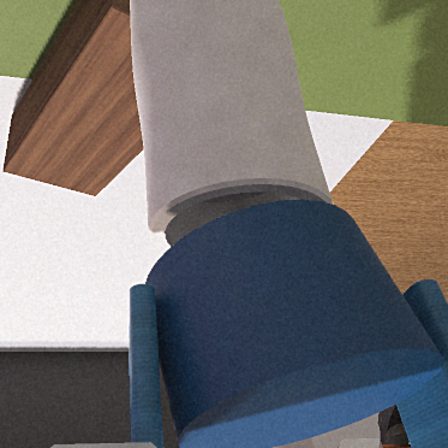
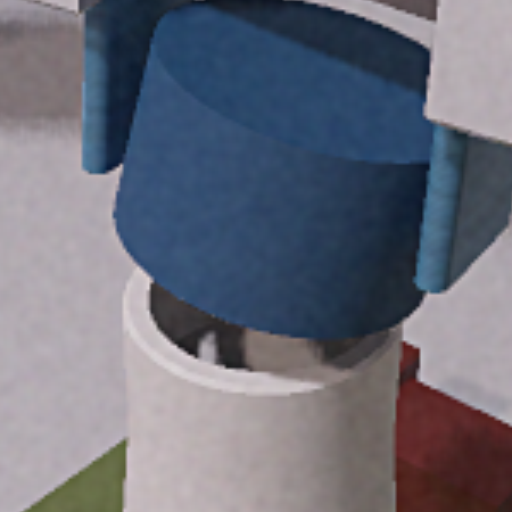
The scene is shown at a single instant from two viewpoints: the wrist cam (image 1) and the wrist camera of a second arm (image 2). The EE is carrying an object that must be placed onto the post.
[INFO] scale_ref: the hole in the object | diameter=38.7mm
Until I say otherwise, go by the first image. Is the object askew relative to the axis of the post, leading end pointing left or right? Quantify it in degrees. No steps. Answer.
Left, 11°

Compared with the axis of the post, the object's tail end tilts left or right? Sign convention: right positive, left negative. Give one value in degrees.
11

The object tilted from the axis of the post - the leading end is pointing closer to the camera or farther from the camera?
Farther

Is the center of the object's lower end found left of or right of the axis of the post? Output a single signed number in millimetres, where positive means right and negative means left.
0.8

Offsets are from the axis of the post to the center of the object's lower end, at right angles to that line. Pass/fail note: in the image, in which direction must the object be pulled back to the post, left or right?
Left

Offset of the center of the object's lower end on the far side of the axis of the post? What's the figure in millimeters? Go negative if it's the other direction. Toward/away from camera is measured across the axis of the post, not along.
-0.8

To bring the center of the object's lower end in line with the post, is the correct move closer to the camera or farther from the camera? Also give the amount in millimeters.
Farther, 0.8 mm
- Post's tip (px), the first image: (239, 230)
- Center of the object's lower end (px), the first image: (250, 269)
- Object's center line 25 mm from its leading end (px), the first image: (307, 406)
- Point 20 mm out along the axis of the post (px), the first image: (256, 330)
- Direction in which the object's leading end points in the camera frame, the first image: [-0.19, -0.69, 0.70]
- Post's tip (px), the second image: (263, 297)
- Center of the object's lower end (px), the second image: (272, 241)
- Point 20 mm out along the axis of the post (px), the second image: (266, 172)
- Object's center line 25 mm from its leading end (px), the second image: (321, 75)
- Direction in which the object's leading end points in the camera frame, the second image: [-0.27, 0.83, 0.48]
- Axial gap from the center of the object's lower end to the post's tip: 8.9 mm
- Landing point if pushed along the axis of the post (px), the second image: (270, 295)
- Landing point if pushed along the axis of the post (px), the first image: (243, 228)
